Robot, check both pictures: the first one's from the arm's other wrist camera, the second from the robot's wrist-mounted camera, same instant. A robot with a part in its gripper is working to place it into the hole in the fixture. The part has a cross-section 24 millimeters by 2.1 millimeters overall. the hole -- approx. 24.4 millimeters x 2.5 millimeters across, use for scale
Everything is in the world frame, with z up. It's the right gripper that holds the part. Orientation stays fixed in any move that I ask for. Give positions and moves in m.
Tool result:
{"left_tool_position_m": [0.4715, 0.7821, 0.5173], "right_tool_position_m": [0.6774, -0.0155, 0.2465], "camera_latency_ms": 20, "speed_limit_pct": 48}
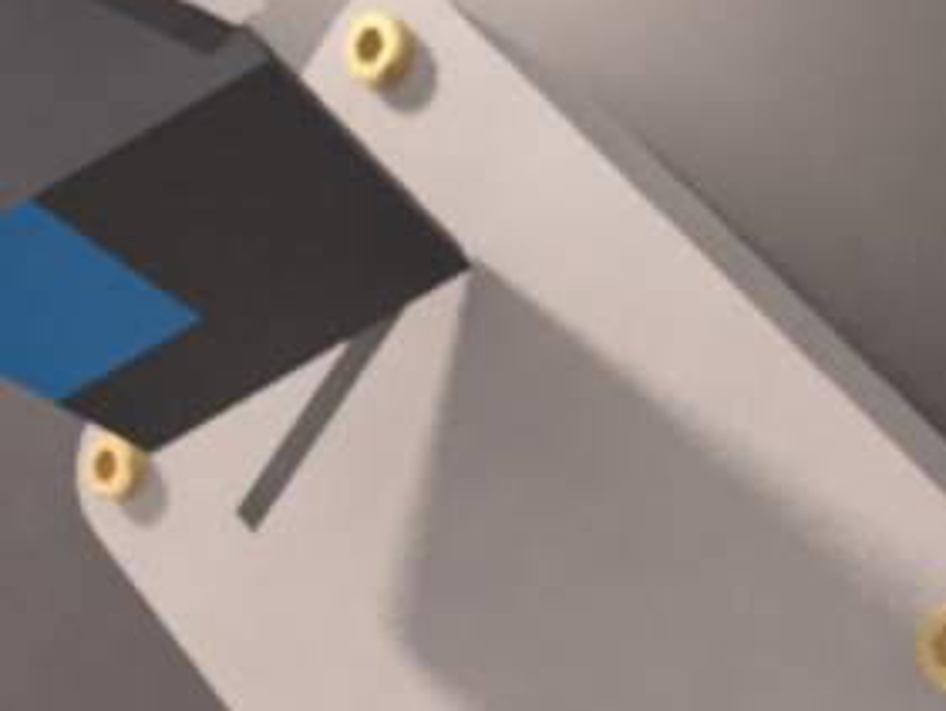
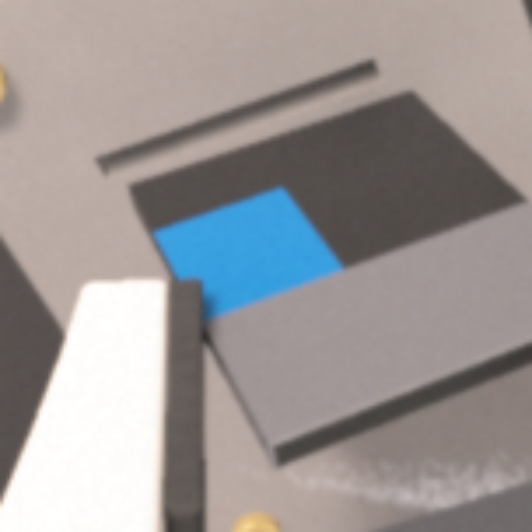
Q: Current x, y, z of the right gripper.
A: [0.6774, -0.0155, 0.2465]
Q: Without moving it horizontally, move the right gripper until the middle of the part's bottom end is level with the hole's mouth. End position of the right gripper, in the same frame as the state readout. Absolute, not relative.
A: [0.6774, -0.0155, 0.2424]
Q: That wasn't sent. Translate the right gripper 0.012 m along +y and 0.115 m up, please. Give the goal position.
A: [0.6774, -0.0035, 0.3615]
